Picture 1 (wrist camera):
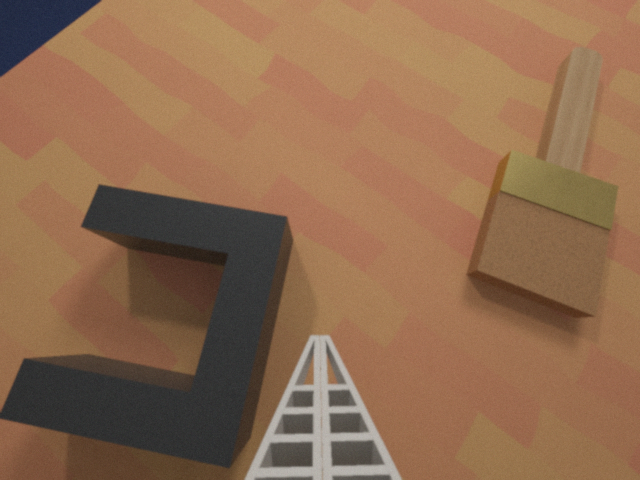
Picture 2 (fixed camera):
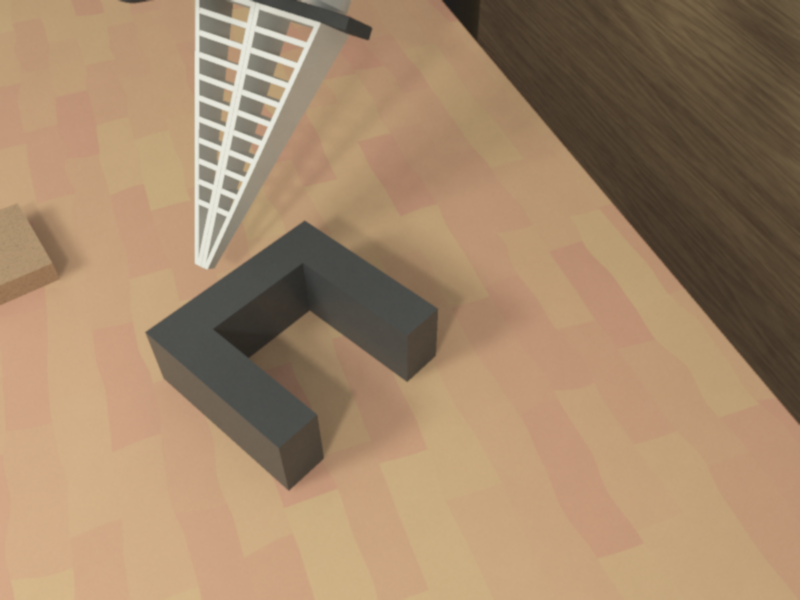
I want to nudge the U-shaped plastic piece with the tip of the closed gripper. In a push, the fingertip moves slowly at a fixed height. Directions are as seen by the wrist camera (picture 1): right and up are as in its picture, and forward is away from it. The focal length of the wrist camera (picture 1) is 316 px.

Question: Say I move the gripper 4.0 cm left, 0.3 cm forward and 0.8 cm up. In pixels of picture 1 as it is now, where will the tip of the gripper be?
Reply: [224, 319]

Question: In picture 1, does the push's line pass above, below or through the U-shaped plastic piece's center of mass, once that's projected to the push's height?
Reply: Through it

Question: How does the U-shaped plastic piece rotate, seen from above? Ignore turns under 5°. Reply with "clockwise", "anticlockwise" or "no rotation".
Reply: no rotation
